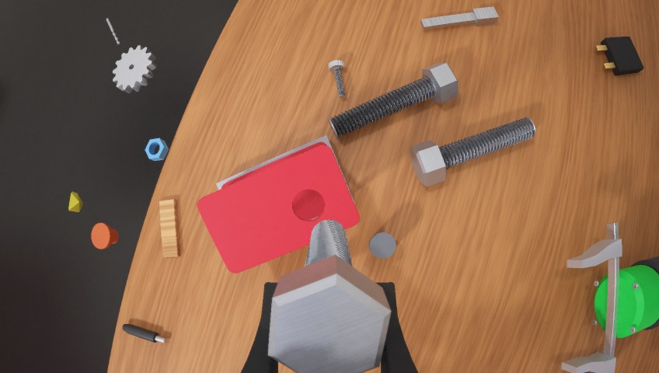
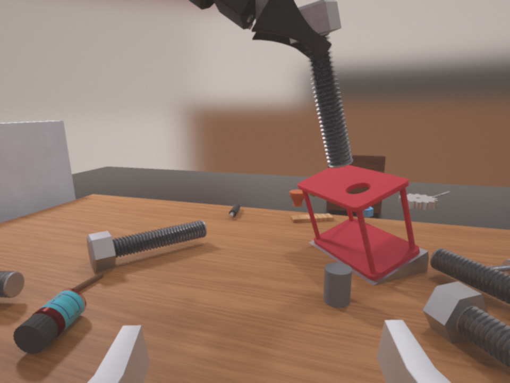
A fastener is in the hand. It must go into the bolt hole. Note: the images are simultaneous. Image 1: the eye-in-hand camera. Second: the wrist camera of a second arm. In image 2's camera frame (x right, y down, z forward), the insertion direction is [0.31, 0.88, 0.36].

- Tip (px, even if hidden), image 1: [328, 235]
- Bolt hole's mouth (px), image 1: [308, 205]
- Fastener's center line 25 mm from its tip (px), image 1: [328, 247]
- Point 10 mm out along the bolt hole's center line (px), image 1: [308, 208]
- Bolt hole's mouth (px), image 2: [357, 188]
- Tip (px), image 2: [340, 163]
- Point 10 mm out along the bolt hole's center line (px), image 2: [355, 177]
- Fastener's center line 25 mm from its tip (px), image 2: [334, 133]
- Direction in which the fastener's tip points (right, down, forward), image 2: [0.26, 0.91, 0.32]
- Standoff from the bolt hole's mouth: 29.9 mm
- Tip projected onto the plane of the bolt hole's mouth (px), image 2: [348, 197]
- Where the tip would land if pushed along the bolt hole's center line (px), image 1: [326, 222]
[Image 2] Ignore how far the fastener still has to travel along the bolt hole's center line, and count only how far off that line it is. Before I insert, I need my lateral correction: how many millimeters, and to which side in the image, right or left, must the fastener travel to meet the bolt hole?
9.0 mm, right
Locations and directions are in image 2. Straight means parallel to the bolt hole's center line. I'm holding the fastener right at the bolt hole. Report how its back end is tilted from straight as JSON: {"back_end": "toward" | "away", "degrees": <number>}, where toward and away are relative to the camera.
{"back_end": "away", "degrees": 3}
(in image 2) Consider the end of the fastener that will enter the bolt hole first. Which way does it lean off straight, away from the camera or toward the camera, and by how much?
Toward the camera, 3°
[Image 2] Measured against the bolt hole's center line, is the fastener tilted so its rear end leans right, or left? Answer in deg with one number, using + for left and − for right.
-2
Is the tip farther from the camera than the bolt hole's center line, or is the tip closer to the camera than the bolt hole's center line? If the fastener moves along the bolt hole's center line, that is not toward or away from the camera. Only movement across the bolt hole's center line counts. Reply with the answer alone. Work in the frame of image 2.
Closer
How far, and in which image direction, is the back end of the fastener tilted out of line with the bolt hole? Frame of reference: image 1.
3° to the left
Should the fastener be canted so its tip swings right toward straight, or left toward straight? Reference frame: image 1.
Left
